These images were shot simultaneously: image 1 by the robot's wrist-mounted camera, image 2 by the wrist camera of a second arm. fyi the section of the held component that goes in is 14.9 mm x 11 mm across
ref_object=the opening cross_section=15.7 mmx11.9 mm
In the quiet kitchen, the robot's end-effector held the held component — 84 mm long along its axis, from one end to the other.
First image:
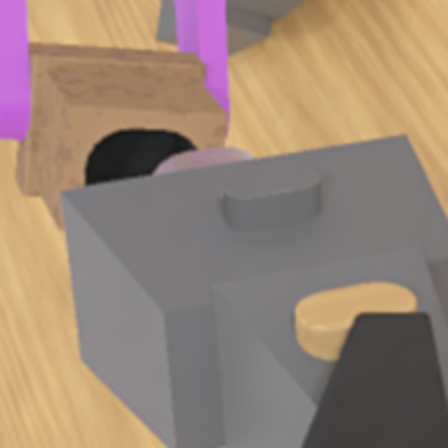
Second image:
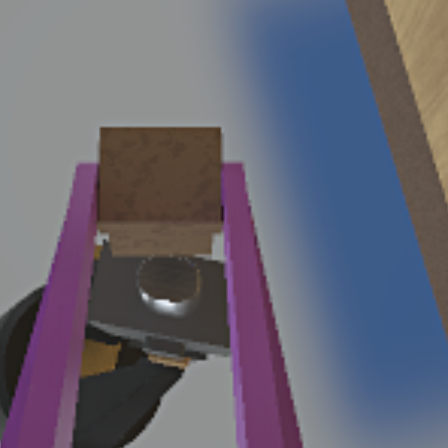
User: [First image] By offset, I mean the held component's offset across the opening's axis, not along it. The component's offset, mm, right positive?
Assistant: 2.3 mm
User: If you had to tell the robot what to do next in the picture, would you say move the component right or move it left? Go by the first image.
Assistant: I'd say move it left.
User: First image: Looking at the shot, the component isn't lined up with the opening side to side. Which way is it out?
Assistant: Right
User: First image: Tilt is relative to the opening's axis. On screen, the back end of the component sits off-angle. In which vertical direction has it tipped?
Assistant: Down
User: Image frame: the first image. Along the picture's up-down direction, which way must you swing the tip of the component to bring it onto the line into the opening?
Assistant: Downward
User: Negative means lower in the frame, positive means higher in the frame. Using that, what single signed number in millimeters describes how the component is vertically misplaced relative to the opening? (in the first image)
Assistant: +5.8 mm
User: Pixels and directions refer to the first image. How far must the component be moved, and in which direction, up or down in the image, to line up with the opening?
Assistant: 5.8 mm down
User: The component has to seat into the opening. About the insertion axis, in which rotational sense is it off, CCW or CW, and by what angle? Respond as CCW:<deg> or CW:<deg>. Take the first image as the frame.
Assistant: CCW:11
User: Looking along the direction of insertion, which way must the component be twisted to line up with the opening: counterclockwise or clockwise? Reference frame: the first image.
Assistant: clockwise
